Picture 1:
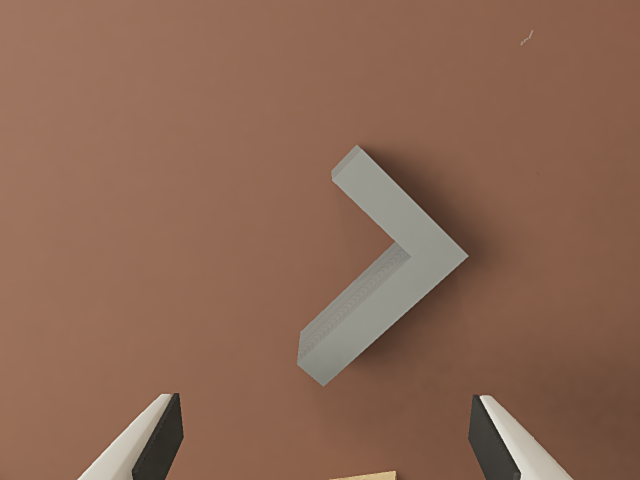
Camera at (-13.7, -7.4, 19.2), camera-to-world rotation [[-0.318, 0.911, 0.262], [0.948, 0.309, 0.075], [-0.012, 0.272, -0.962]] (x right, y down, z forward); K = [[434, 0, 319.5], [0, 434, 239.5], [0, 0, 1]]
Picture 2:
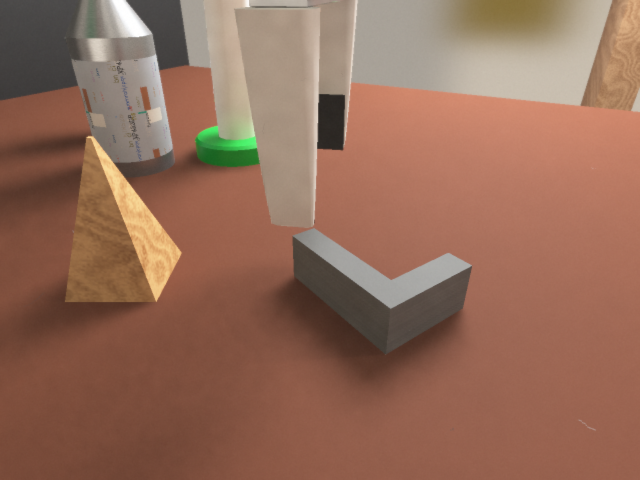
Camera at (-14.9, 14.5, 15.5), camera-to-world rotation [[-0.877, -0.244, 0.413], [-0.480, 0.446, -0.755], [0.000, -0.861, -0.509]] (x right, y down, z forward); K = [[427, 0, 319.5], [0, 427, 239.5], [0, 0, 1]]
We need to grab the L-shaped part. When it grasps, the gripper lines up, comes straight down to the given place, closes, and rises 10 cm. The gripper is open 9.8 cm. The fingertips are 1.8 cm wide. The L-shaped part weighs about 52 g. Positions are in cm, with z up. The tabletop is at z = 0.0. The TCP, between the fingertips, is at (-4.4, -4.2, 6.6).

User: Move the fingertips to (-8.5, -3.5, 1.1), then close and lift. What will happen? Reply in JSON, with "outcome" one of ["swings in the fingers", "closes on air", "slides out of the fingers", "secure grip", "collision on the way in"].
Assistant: {"outcome": "secure grip"}

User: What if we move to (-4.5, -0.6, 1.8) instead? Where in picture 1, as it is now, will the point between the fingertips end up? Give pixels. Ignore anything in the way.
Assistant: (403, 365)

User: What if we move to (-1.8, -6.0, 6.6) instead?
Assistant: (253, 461)

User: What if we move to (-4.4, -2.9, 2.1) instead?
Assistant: (353, 356)

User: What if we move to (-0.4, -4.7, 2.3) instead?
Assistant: (288, 419)
